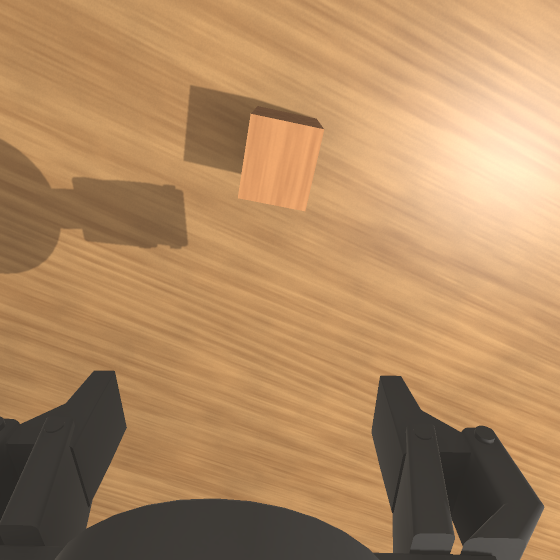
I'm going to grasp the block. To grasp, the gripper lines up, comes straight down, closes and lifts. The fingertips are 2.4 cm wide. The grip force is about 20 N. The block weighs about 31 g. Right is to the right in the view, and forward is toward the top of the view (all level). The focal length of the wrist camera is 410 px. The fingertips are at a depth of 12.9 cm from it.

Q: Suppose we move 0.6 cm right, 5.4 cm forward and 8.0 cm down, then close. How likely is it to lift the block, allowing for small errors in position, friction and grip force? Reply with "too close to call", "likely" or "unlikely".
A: too close to call

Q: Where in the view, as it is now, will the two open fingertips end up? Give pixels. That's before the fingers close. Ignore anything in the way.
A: (179, 172) and (365, 175)

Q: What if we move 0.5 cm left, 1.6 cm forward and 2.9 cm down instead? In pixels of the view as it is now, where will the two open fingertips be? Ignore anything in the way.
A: (128, 309) and (349, 313)

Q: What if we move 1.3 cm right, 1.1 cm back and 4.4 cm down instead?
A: (192, 346) and (382, 349)
